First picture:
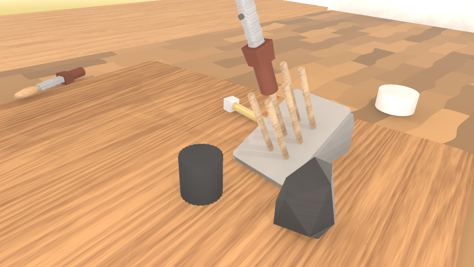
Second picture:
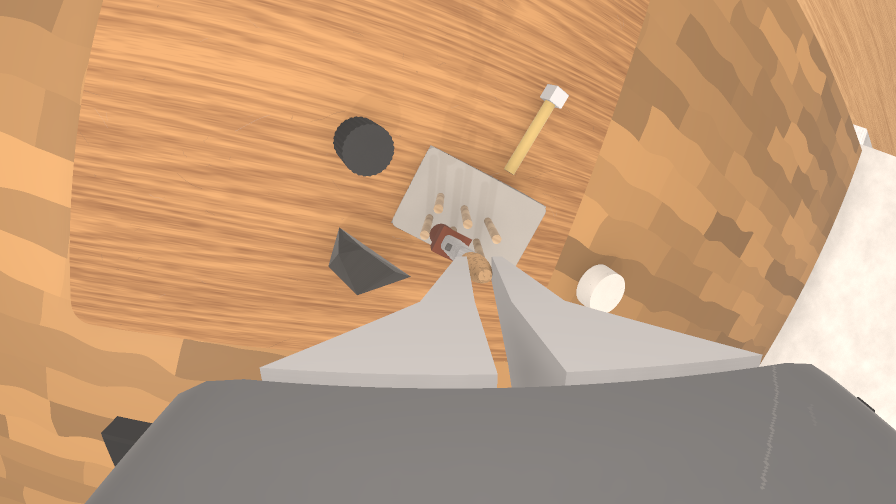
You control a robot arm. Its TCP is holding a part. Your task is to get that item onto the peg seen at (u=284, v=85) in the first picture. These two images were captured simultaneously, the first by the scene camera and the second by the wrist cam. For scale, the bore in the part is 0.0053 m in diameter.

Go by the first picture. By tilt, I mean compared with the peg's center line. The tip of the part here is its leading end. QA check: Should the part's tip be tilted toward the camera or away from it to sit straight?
The tip should be tilted 10.2° away from the camera.
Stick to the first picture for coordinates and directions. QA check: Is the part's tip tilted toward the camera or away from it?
The tip is tilted 10.2° toward the camera.
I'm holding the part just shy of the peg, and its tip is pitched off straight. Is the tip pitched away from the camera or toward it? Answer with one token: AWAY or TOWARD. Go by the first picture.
TOWARD
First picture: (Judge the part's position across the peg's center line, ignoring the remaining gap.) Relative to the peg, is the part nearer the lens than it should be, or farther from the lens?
Nearer
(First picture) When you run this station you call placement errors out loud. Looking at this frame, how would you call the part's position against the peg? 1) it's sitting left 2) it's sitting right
1
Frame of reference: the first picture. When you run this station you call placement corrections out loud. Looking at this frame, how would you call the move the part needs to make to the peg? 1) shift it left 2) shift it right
2
